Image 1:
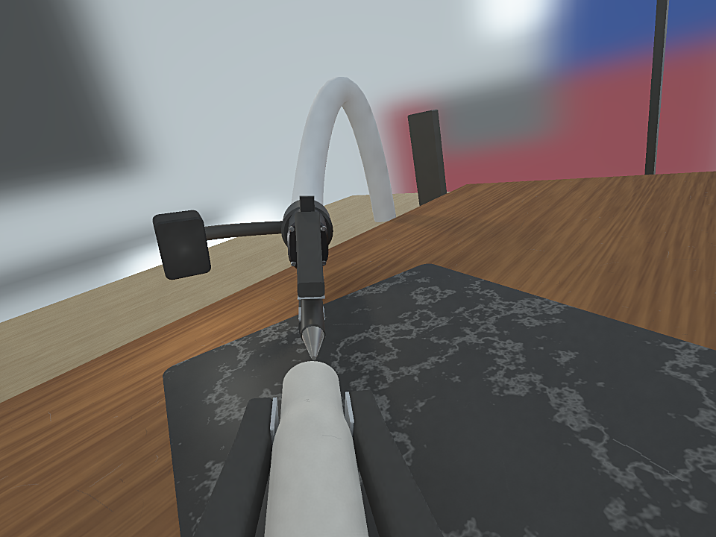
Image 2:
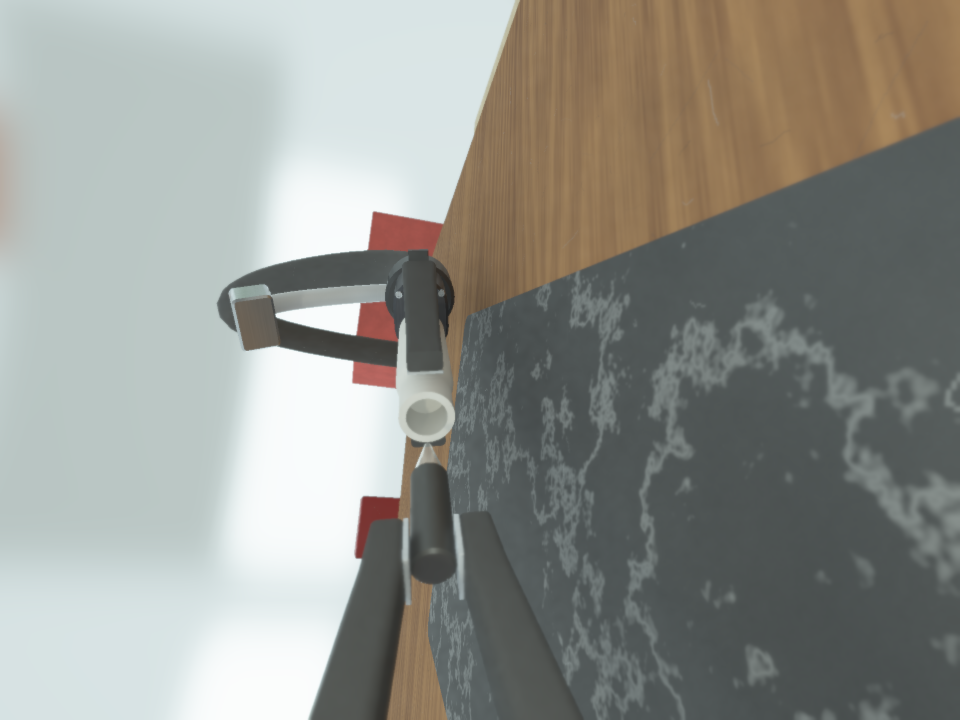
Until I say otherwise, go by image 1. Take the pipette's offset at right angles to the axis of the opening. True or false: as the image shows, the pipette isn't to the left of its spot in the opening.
True
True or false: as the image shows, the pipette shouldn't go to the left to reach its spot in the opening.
False
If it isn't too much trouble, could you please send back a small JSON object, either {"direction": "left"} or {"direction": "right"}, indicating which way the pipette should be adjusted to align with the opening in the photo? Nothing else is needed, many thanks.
{"direction": "left"}
